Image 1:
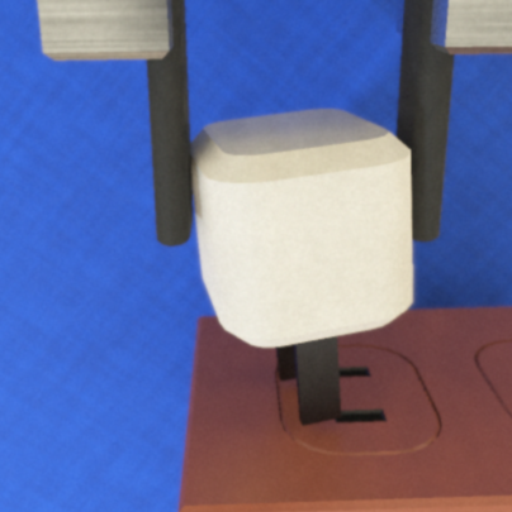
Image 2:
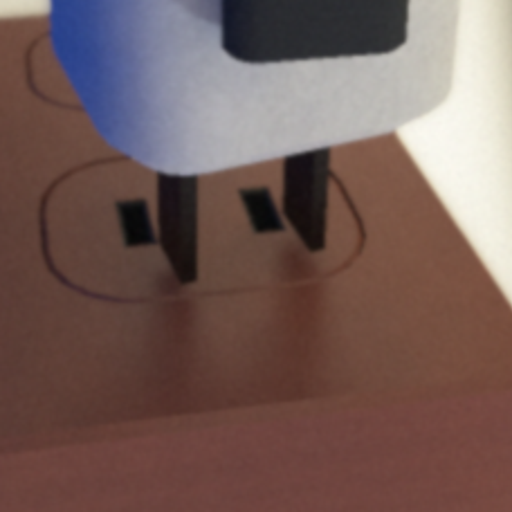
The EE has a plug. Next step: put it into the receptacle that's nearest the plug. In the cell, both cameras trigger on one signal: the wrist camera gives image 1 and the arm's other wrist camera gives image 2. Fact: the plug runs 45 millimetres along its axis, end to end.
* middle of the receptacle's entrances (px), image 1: (352, 392)
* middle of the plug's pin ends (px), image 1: (308, 397)
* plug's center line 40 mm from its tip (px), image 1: (291, 160)
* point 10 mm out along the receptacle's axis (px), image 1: (354, 339)
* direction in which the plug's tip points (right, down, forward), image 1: [0.09, 0.95, 0.30]
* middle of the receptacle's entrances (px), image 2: (198, 215)
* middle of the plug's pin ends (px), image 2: (241, 248)
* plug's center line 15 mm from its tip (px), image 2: (243, 110)
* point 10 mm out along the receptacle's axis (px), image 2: (197, 126)
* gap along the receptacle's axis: 1.1 mm
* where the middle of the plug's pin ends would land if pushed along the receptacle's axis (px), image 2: (241, 259)
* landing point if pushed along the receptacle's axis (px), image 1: (308, 403)
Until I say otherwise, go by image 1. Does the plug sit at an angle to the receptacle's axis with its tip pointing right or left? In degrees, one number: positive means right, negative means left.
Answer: 4
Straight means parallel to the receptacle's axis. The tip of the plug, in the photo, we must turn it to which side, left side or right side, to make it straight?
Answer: left
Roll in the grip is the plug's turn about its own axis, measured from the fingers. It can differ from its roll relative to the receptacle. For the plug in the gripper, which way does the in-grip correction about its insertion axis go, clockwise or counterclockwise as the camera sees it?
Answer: clockwise
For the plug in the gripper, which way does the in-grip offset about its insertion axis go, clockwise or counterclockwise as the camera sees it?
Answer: counterclockwise
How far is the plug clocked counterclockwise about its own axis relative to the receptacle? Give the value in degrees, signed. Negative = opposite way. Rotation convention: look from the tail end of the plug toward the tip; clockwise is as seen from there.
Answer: 11
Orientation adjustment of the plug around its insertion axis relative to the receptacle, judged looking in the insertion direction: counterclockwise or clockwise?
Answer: clockwise
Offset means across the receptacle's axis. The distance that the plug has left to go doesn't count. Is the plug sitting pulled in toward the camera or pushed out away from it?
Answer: Pulled in toward the camera, 3.8 mm.
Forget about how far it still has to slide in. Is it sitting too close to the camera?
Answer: Yes
